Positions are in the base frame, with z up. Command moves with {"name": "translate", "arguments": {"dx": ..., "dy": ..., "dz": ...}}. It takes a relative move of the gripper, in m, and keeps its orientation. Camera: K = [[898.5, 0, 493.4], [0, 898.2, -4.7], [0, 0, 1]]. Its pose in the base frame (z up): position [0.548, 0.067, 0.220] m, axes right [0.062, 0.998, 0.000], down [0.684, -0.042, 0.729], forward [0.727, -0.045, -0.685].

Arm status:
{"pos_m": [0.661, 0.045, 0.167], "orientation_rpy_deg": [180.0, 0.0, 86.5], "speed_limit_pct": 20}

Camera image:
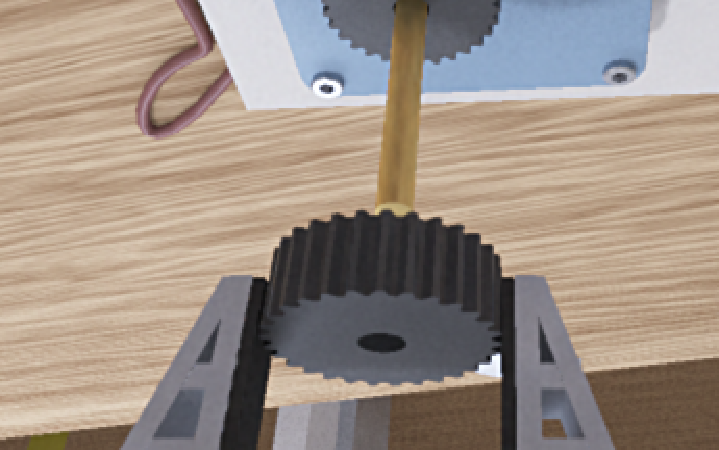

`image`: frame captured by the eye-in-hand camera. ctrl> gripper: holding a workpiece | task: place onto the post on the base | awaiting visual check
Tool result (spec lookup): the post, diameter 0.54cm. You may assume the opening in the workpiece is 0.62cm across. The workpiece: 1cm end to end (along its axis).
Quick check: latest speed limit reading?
20%
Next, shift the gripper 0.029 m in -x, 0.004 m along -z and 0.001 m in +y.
{"name": "translate", "arguments": {"dx": -0.029, "dy": 0.001, "dz": -0.004}}
